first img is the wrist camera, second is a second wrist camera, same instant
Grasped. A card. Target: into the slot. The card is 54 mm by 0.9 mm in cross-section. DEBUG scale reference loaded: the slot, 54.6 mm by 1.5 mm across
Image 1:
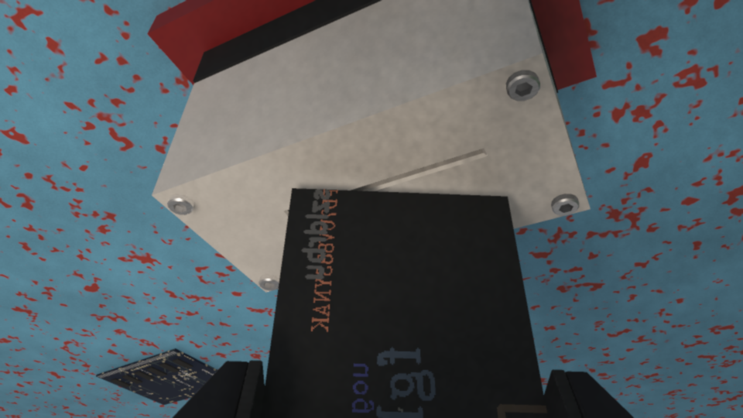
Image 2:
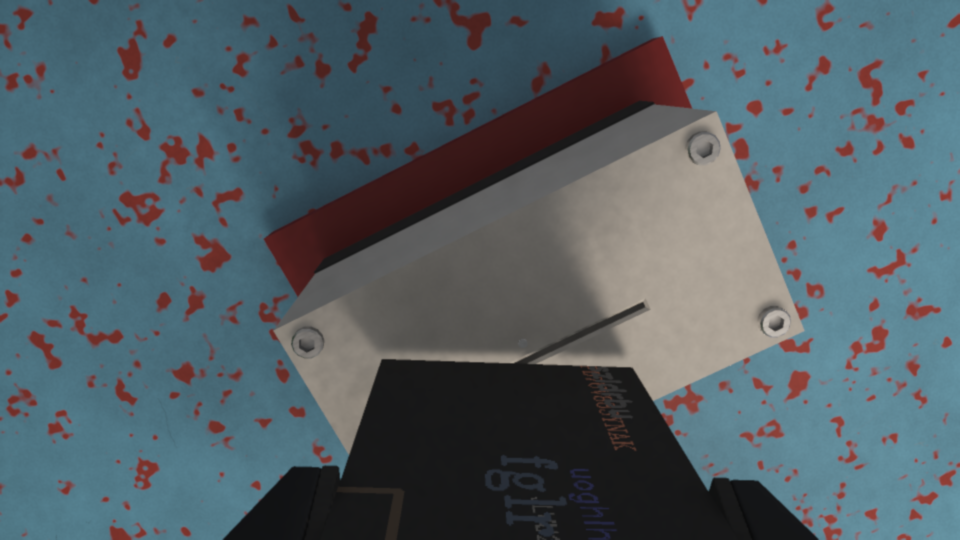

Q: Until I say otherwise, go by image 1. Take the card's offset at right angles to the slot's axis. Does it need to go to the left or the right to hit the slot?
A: left

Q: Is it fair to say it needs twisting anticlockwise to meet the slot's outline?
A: Yes

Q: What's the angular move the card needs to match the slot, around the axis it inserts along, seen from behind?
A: 28.8 degrees counterclockwise

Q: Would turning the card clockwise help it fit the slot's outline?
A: No.
